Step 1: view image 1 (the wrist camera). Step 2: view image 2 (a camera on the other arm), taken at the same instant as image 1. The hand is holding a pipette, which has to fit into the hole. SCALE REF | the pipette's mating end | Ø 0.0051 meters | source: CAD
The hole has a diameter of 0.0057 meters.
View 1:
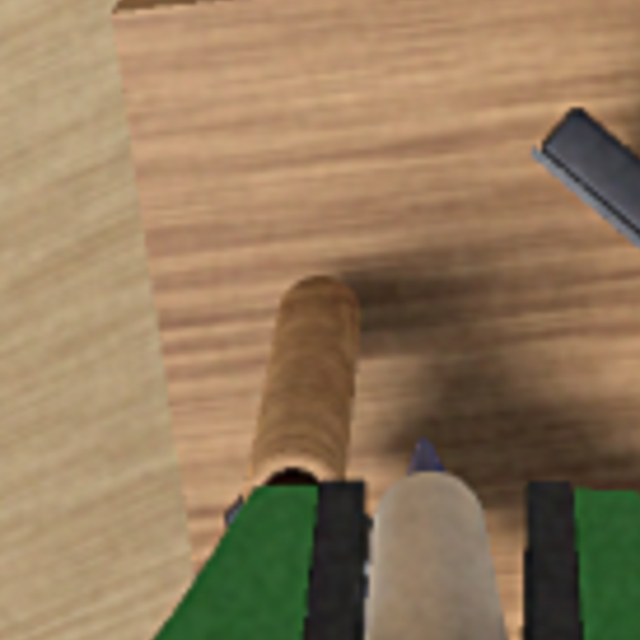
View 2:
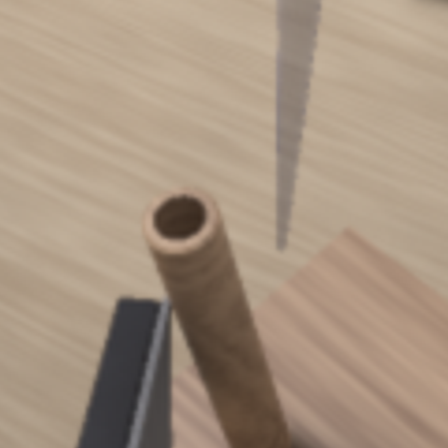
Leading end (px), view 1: (423, 444)
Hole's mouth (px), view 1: (293, 500)
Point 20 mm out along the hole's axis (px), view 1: (279, 591)
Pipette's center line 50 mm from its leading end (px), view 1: (428, 526)
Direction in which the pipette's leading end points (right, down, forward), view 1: [-0.08, 0.01, 1.00]
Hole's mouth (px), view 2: (180, 217)
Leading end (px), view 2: (280, 247)
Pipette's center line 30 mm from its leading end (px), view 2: (298, 11)
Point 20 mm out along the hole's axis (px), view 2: (137, 92)
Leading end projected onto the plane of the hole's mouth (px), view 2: (283, 255)
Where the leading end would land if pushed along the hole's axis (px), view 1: (423, 438)
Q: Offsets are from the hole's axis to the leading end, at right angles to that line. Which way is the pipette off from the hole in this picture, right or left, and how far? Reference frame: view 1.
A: Right, 10.0 mm
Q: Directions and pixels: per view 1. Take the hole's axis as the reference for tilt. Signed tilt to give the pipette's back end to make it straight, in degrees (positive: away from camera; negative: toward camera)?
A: +13°
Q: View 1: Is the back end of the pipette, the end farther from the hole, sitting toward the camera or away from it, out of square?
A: Toward the camera
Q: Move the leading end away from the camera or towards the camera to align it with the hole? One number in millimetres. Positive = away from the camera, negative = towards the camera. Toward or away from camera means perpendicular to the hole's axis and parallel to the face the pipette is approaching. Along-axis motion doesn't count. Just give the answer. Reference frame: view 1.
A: 6.1
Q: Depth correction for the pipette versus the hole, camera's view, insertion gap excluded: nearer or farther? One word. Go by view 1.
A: farther
